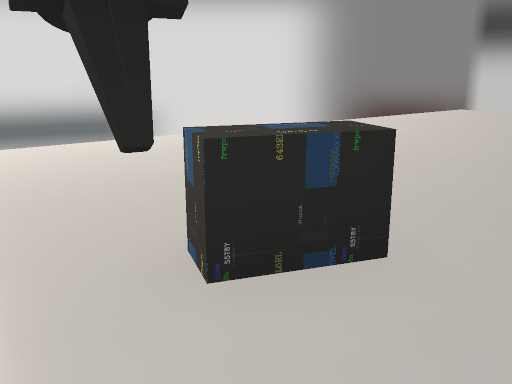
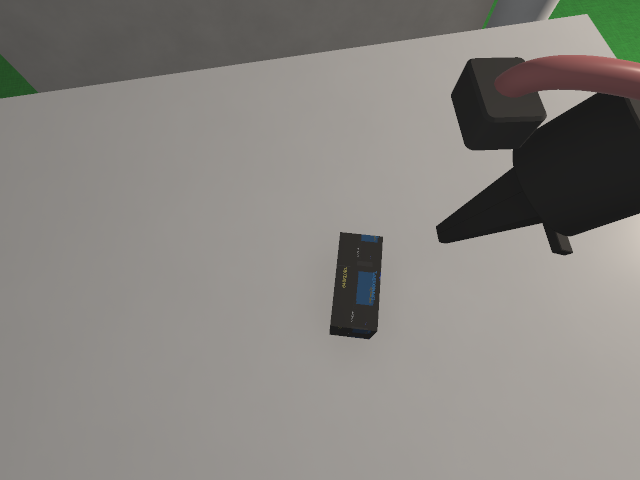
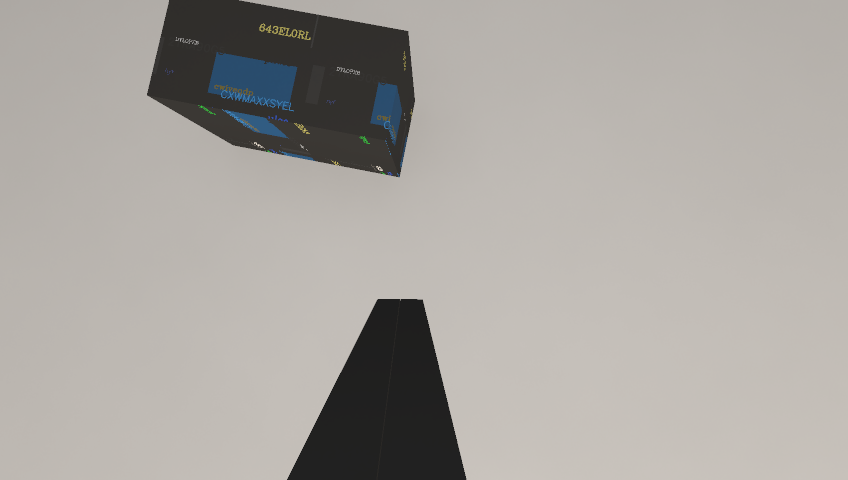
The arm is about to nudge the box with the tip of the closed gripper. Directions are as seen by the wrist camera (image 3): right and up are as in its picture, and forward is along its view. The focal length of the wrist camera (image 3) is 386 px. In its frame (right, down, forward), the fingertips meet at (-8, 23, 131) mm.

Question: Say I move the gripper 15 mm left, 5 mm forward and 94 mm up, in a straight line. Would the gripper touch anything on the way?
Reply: Yes.

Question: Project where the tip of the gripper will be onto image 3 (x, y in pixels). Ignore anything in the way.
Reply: (360, 36)

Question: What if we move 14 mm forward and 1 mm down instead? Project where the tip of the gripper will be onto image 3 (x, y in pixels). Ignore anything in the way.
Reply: (402, 303)

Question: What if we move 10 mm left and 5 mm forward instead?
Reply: (374, 304)

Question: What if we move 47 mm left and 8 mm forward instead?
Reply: (270, 302)

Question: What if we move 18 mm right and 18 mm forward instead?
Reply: (450, 298)

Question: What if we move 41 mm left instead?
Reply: (278, 306)
